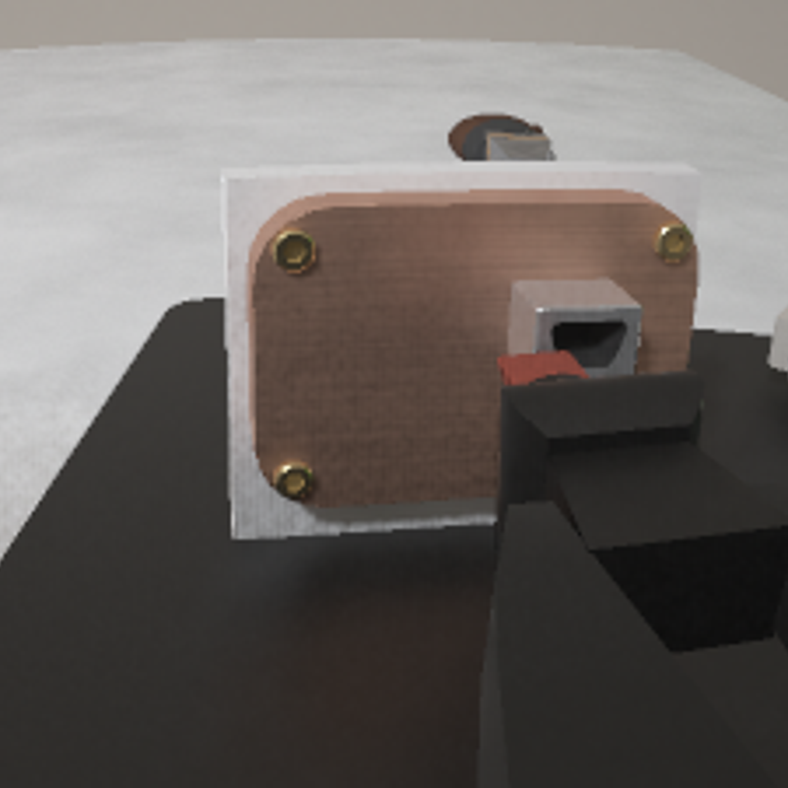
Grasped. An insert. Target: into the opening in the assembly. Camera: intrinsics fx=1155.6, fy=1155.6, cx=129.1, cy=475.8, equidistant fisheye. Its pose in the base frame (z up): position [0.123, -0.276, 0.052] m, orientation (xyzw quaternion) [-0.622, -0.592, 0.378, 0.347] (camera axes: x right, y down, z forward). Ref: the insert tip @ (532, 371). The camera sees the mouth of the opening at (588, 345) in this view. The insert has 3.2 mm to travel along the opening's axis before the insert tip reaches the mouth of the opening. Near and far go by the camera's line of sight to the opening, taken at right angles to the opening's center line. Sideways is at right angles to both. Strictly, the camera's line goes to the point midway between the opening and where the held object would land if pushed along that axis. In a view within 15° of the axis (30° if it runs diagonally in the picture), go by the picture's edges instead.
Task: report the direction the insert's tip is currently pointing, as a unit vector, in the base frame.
[-1.00, 0.02, 0.01]
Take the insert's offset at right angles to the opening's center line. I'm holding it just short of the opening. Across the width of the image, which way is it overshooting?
To the left.
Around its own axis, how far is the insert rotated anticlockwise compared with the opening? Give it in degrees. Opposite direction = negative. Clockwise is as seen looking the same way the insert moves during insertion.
3
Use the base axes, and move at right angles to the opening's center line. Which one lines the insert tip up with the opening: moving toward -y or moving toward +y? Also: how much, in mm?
9 mm +y
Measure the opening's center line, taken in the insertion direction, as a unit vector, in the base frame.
[-1.00, 0.00, 0.00]
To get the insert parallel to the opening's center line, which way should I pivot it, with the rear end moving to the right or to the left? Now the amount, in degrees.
1° right
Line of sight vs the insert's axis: 30°
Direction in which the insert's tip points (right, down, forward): [0.01, -0.48, 0.88]
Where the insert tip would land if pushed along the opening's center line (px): (524, 362)
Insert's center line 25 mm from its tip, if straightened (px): (602, 461)
